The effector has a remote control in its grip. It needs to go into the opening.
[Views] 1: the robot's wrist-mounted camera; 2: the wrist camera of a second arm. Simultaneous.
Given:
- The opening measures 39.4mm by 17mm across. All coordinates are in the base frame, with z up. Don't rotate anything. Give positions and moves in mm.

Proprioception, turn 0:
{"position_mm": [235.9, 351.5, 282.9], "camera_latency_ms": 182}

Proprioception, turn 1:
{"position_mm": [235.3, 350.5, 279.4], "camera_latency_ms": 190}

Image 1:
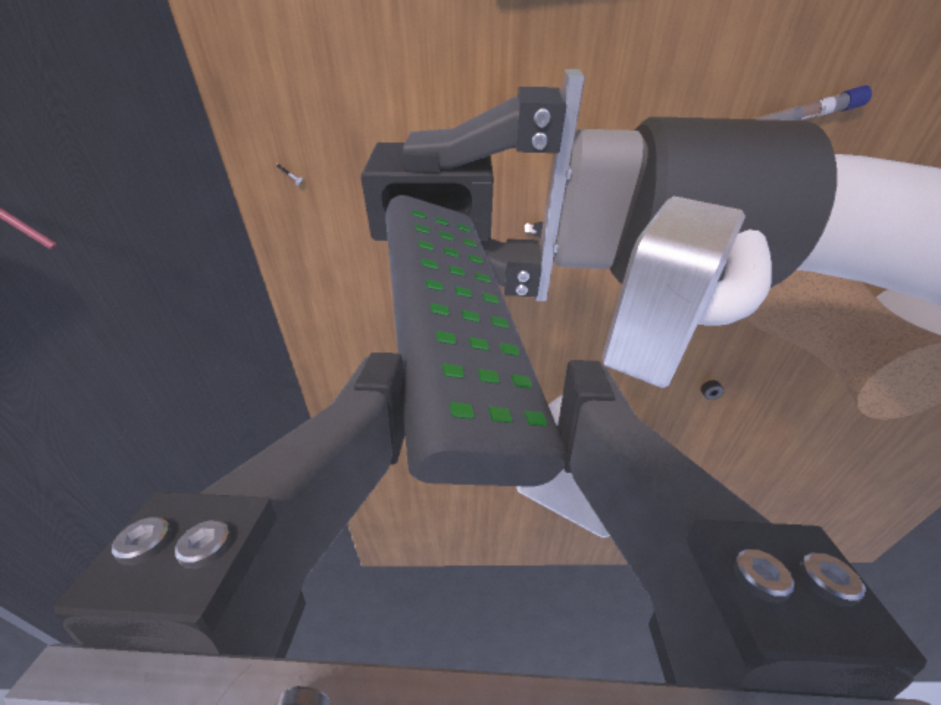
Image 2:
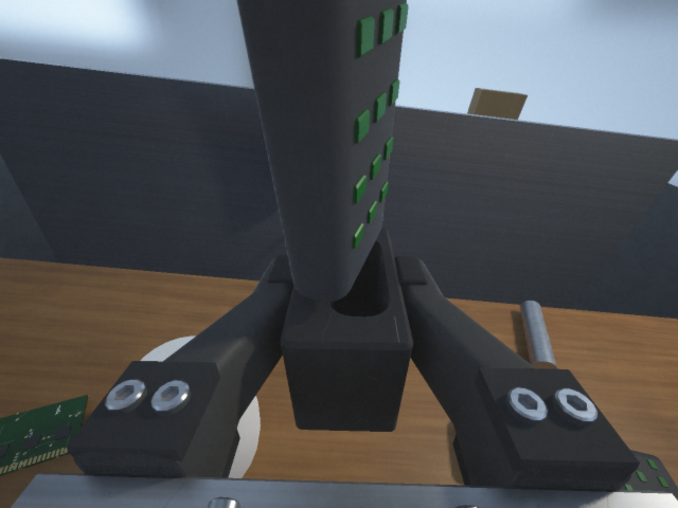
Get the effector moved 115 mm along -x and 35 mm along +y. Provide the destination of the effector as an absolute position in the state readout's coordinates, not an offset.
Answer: [120.3, 385.5, 279.4]
